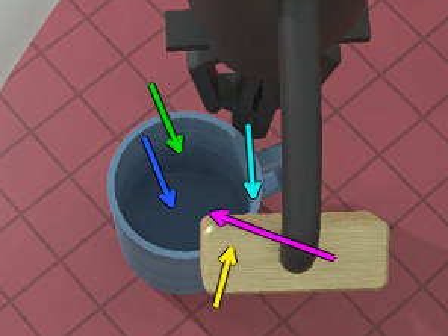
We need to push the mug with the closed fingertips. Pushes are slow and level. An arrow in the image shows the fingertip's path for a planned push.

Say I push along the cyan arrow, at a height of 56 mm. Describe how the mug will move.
It slides, and turns clockwise by about 30° (seen from above).
